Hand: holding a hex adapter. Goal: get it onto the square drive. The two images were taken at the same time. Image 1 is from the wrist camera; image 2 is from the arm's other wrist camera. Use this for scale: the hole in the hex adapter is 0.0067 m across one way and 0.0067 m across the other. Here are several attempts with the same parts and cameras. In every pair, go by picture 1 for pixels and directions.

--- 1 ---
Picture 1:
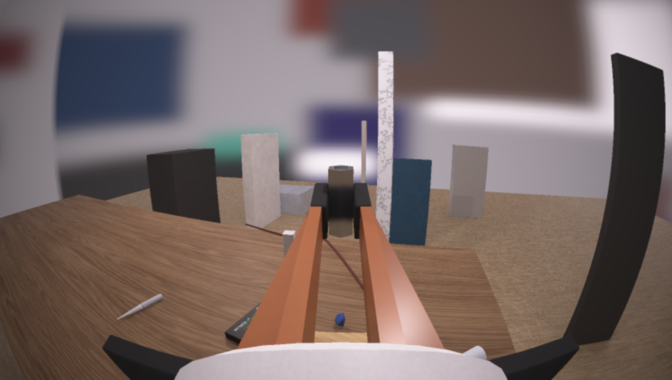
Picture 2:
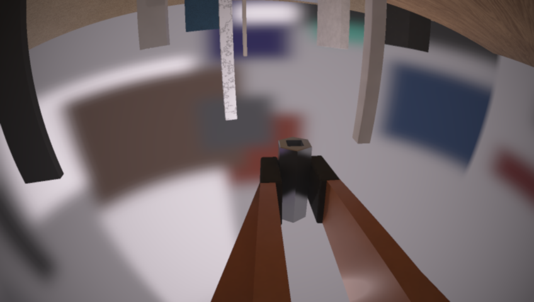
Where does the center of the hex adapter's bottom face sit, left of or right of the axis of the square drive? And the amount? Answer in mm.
29.5 mm right

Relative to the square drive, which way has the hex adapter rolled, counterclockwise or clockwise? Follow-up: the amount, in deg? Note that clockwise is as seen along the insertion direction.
2 degrees counterclockwise

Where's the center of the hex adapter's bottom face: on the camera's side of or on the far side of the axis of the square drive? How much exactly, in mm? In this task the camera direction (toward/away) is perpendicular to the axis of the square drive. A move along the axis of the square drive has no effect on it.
3.2 mm to the camera's side

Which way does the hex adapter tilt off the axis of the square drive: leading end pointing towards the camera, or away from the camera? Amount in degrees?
5 degrees away

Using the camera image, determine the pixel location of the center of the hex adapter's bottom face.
(340, 232)

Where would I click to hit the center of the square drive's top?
(289, 232)

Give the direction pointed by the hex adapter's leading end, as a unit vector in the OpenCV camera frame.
[0.00, 0.96, 0.28]

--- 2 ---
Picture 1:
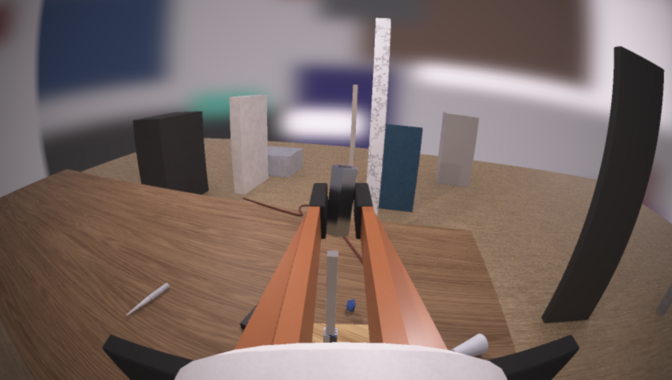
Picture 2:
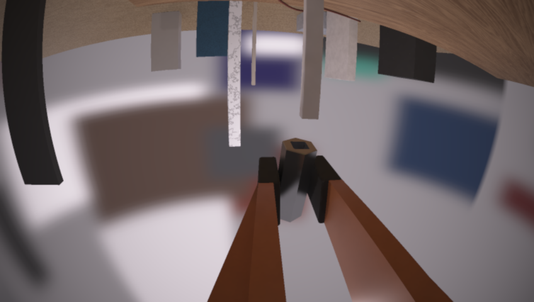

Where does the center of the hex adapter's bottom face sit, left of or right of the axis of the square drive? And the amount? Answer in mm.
2.1 mm right

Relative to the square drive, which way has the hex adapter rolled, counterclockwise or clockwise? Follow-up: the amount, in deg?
8 degrees clockwise

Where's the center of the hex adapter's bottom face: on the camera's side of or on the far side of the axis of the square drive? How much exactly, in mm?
3.1 mm to the far side

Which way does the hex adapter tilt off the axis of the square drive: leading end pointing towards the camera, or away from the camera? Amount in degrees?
7 degrees towards

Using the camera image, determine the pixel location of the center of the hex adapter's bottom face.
(337, 232)

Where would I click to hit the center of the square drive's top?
(332, 253)

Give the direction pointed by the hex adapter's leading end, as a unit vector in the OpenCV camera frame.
[-0.11, 0.97, 0.21]

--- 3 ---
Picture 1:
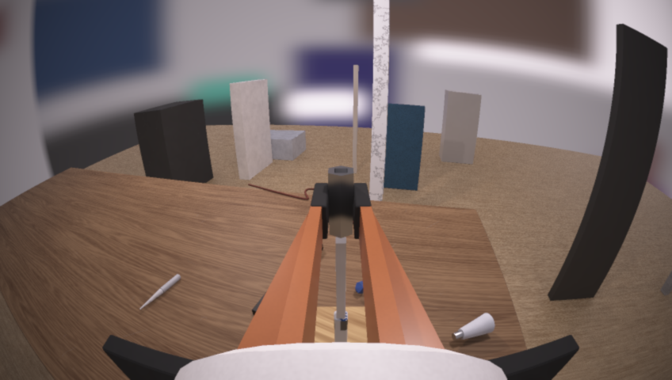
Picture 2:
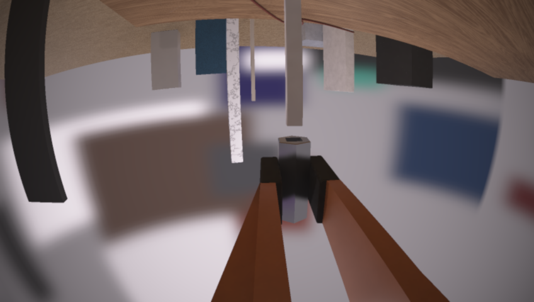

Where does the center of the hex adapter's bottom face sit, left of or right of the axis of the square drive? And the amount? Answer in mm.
0.0 mm

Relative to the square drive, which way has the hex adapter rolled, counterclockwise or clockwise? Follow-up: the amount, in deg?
0 degrees

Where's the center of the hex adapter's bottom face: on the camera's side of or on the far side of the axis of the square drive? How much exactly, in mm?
0.0 mm

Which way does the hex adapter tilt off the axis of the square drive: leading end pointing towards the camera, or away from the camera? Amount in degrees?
0 degrees

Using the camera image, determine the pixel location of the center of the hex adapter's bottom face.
(340, 231)

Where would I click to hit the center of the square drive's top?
(340, 240)

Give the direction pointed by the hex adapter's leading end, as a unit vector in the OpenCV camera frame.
[0.00, 0.92, 0.40]

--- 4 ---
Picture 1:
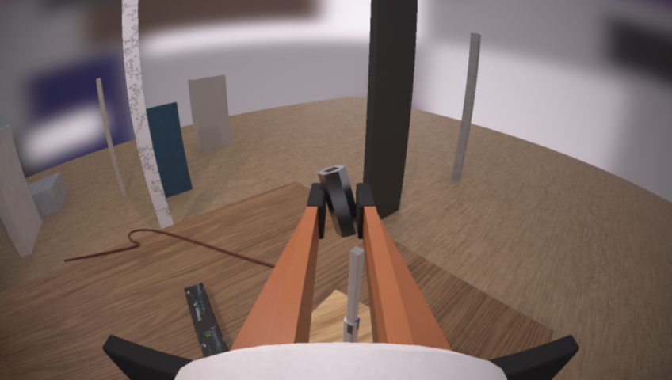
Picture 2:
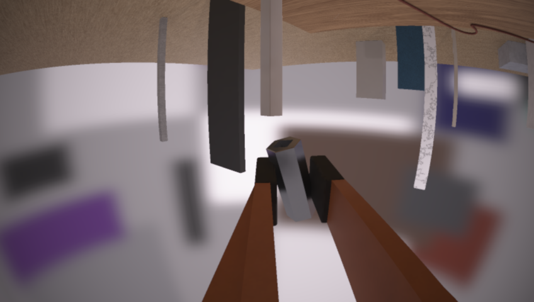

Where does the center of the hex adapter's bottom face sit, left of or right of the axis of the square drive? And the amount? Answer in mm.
5.2 mm left

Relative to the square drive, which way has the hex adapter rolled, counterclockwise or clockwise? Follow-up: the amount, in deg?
22 degrees clockwise

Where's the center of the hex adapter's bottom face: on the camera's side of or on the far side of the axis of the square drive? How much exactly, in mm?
2.9 mm to the far side

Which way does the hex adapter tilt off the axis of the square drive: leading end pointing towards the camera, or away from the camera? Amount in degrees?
8 degrees towards

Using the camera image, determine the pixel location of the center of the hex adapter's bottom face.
(349, 231)

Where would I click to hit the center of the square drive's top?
(357, 250)

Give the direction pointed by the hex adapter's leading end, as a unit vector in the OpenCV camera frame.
[0.26, 0.92, 0.30]

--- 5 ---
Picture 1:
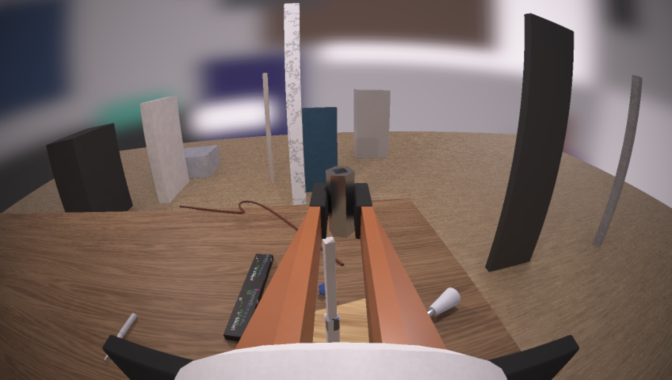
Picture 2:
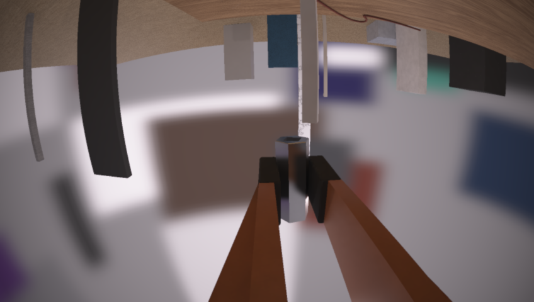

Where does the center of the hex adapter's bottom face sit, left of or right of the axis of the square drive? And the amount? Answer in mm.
7.8 mm right

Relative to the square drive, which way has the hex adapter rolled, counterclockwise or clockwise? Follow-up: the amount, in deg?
1 degree counterclockwise

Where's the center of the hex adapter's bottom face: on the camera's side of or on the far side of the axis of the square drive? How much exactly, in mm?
1.4 mm to the camera's side

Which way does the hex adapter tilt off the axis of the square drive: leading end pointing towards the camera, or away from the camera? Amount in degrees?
2 degrees away

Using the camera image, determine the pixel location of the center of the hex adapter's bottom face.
(341, 231)

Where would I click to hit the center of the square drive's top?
(328, 240)

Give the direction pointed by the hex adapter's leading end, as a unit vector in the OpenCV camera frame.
[0.03, 0.91, 0.42]
